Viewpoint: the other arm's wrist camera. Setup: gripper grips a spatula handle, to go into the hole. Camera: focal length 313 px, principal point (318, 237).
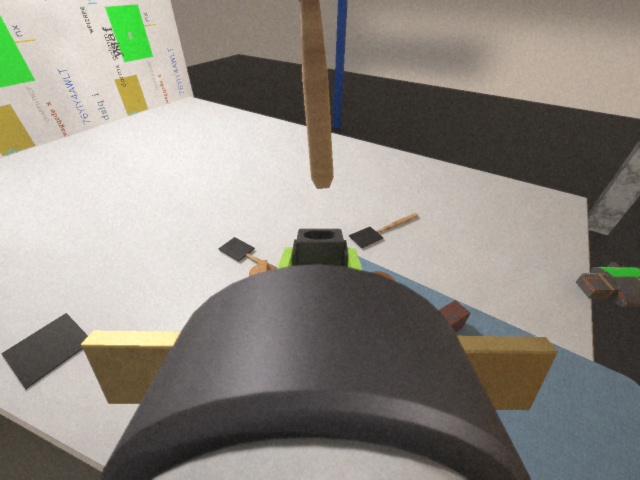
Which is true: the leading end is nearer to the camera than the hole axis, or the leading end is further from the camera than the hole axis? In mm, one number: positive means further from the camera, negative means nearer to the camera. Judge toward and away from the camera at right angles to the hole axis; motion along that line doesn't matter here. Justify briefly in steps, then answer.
Leading end at (323, 187), hole at (320, 234)
Gap along the axis ≈ 21.8 mm
Pushed straight in, it lands at (322, 238)
Its miss has a component of 3.3 px nearer to the camera
Scale that way ≈ 0.81 px/mm
Offset = 3.3 / 0.81 = 4.1 mm
So: -4.1
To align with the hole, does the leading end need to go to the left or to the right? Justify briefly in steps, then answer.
Leading end at (323, 187), hole at (320, 234)
Gap along the axis ≈ 21.8 mm
Pushed straight in, it lands at (322, 238)
Its miss has a component of 2.5 px to the right
Scale that way ≈ 2.3 px/mm
Offset = 2.5 / 2.3 = 1.1 mm
So: left
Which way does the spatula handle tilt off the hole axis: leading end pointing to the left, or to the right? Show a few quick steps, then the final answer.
Leading end at (323, 187)
50 mm back along its center line: (313, 45)
If it were straight, that would be at (324, 45)
The difference has a component of 11.4 px to the left
At about 2.87 px/mm, that's 11.4 / 2.87 = 4.0 mm
Its rear end leans asin(4.0 / 50) = 5° that way, so its leading end points to the right
So: right
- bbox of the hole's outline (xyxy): [303, 230, 336, 239]
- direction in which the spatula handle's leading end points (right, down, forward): [0.07, 0.93, 0.35]
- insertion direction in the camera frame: [-0.01, 0.94, 0.35]
